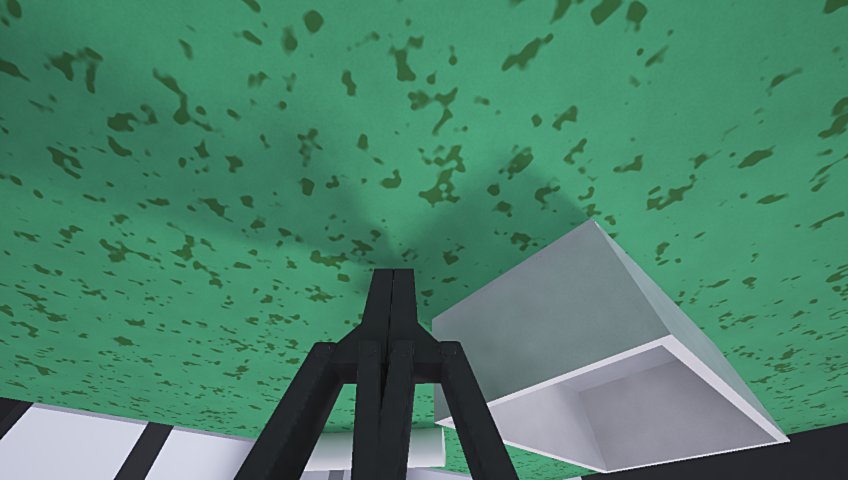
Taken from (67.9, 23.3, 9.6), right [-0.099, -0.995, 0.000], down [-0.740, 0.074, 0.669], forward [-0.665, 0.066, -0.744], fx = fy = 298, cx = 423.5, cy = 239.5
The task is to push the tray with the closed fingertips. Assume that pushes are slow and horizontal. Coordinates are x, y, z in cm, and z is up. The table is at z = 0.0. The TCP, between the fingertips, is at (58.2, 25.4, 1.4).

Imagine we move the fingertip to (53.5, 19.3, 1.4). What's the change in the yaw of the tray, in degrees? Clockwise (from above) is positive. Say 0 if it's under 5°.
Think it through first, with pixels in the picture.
The push goes from (395, 283) to (527, 333).
In the picture, it goes mostly right.
The center of mass is at (594, 364). Projected to the push's height, it's at (590, 354).
The push's line passes through the center of mass.
Pushing right, through the center of mass, slides it with almost no turn.
Answer: 0

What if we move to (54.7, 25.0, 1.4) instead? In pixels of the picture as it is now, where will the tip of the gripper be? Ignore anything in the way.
(415, 327)

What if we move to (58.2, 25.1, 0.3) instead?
(404, 264)
